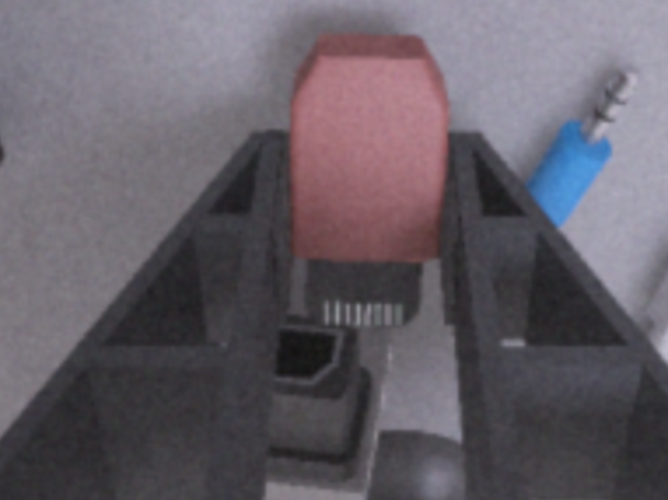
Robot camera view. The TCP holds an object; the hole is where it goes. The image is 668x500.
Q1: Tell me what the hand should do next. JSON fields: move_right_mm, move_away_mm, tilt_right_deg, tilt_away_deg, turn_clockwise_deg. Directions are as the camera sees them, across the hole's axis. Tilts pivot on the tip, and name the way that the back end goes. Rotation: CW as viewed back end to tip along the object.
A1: {"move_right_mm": -13.0, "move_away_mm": 7.7, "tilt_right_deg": -3, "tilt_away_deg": -12, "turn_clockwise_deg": 9}
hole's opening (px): [279, 352]
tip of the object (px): [362, 308]
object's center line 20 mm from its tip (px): [366, 186]
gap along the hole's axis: 16.6 mm
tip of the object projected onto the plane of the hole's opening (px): [364, 384]
